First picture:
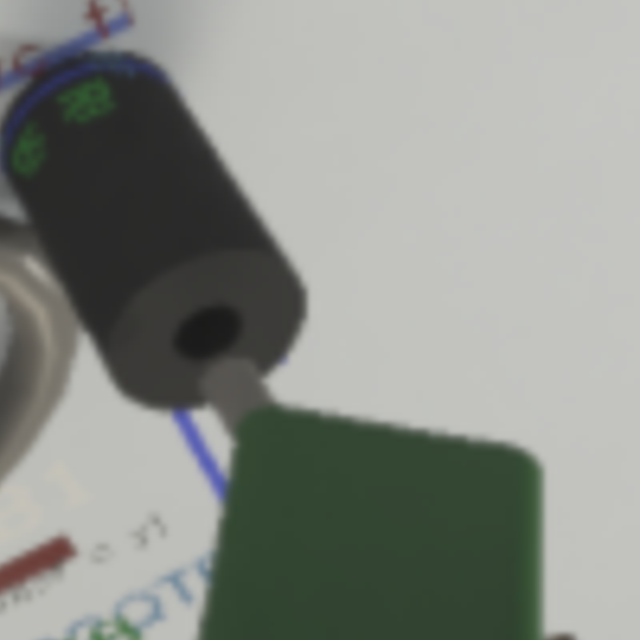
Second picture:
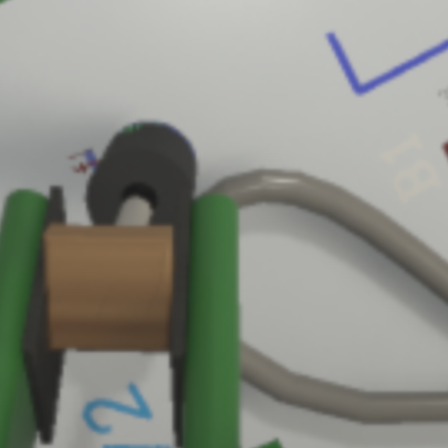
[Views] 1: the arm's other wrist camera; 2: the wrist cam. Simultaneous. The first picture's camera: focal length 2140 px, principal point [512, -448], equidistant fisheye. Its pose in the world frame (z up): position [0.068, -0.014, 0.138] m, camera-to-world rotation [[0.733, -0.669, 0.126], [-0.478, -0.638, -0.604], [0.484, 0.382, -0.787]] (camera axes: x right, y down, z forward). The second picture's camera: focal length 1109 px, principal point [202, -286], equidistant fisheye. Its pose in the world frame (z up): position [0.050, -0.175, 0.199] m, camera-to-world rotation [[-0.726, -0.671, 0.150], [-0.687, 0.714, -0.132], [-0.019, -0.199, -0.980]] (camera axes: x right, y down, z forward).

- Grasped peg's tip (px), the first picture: [228, 378]
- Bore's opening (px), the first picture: [208, 333]
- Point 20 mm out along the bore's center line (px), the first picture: [318, 512]
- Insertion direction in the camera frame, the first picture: [-0.48, -0.38, 0.79]
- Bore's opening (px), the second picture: [139, 200]
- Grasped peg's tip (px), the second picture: [135, 211]
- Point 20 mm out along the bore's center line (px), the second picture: [128, 232]
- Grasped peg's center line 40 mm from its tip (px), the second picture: [109, 292]
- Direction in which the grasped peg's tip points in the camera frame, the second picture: [0.02, 0.20, 0.98]
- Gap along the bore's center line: 0.0053 m
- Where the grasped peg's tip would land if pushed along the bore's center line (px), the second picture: [138, 203]
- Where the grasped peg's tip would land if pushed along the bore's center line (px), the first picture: [201, 333]
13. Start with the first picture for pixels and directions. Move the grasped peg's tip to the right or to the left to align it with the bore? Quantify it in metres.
Right, 0.0005 m
